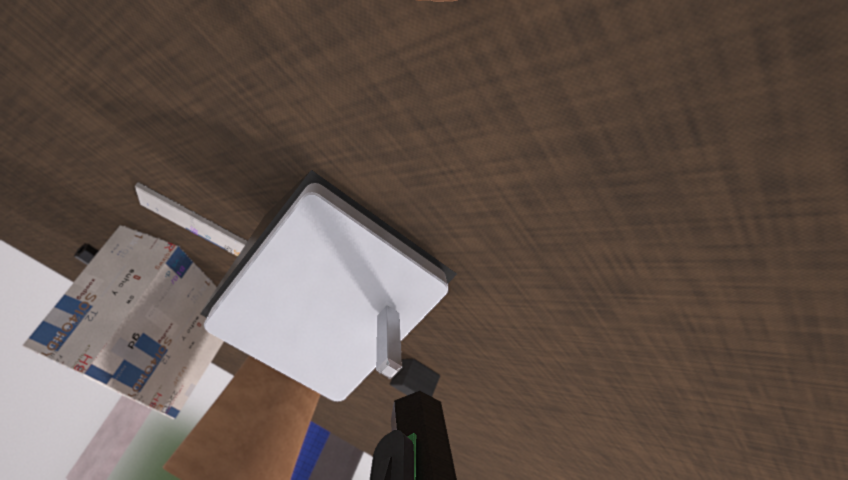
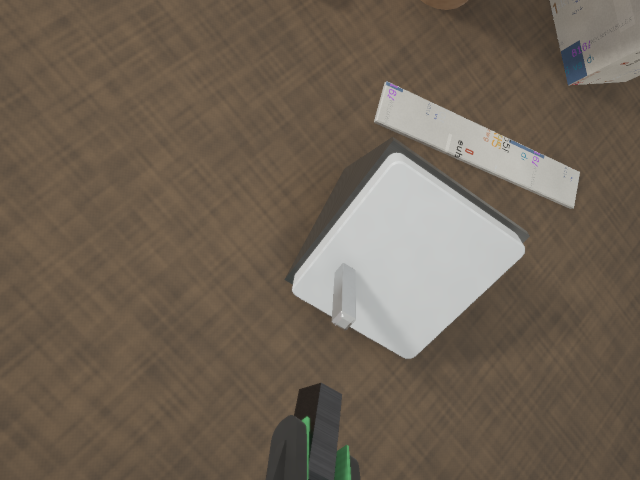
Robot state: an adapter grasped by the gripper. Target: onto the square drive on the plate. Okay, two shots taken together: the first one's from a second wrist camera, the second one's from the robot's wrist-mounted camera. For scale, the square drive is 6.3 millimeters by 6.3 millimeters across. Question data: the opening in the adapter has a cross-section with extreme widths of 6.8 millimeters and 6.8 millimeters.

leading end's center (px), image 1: (415, 410)
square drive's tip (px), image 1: (389, 371)
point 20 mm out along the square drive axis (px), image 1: (389, 416)
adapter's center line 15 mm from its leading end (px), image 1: (422, 454)
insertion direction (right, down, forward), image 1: [-0.07, -0.44, 0.89]
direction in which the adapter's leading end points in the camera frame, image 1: [-0.12, -0.46, 0.88]
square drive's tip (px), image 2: (343, 323)
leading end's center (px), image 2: (320, 399)
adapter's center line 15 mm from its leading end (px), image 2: (314, 441)
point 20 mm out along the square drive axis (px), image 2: (342, 365)
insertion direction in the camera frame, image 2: [0.06, -0.49, 0.87]
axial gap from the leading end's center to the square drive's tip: 26 mm
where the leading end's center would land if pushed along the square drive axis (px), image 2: (324, 342)
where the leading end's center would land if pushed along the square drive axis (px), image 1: (411, 350)
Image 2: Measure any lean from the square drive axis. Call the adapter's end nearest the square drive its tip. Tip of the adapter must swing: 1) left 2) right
1
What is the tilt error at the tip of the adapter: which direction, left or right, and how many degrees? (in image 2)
Right, 3°
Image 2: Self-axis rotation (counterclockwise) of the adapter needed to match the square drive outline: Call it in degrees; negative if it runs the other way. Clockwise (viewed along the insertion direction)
-1
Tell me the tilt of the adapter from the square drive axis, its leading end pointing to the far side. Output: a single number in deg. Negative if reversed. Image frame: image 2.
1
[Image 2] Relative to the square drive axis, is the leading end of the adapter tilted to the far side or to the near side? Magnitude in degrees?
1° to the far side
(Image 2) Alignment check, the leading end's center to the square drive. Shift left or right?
right
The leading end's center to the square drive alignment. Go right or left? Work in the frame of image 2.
right
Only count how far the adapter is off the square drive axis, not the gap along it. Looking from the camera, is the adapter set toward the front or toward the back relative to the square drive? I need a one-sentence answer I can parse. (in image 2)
It is set toward the back.
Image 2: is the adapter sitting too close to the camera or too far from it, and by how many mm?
too far from the camera, 9 mm
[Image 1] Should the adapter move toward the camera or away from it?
away
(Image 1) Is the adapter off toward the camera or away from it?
toward
